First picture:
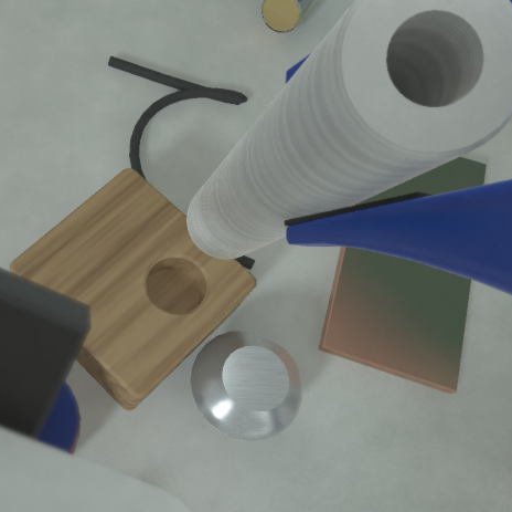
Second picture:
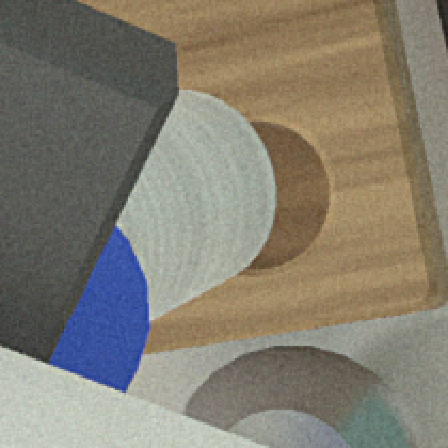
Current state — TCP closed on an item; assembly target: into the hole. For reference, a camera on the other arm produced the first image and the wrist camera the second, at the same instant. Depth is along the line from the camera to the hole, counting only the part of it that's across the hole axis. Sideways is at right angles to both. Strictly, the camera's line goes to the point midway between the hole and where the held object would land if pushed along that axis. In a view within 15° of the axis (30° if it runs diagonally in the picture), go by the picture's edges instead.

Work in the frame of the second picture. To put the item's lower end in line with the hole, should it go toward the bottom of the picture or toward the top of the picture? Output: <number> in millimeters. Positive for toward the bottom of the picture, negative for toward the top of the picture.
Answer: -4
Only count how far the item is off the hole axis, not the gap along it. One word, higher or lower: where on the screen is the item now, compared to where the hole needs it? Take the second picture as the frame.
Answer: lower
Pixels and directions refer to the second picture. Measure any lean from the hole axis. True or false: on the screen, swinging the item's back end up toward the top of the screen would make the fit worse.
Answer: False
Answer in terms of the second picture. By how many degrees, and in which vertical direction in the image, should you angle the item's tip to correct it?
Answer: 14° down
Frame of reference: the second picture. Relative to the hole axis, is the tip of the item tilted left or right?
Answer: Right
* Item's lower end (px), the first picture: [226, 219]
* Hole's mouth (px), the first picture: [177, 283]
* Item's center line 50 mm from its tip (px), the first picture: [280, 178]
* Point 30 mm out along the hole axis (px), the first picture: [191, 254]
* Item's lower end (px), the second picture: [183, 188]
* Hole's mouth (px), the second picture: [253, 194]
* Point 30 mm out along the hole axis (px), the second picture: [213, 179]
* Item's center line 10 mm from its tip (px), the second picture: [149, 200]
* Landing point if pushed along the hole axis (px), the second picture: [271, 215]
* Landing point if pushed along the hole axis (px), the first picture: [188, 286]
